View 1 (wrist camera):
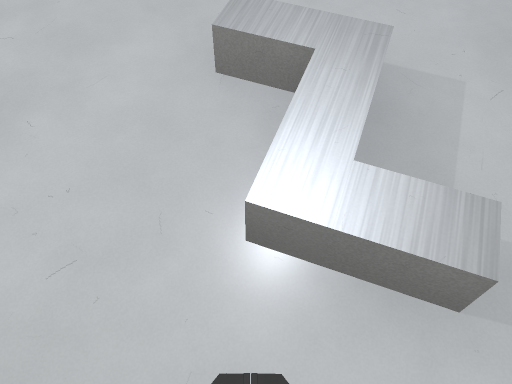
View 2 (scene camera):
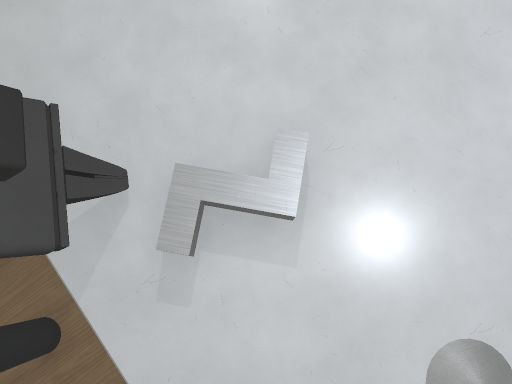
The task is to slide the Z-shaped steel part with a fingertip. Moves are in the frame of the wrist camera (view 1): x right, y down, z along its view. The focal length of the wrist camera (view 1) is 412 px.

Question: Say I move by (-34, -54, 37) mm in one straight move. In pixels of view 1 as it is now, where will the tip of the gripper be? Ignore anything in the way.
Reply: (157, 184)

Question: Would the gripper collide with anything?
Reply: No
